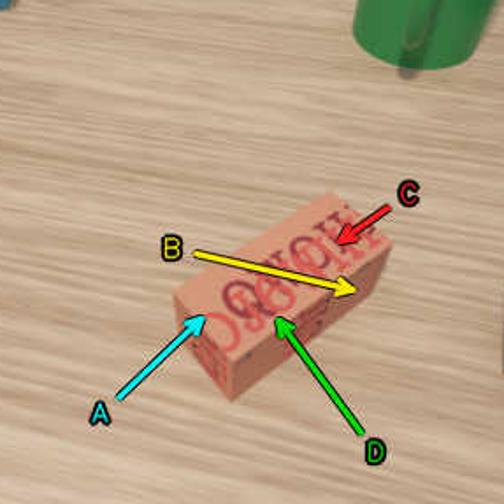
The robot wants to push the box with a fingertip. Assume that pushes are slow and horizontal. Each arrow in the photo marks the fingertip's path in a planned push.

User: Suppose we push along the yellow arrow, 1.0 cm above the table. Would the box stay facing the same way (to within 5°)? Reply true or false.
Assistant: false
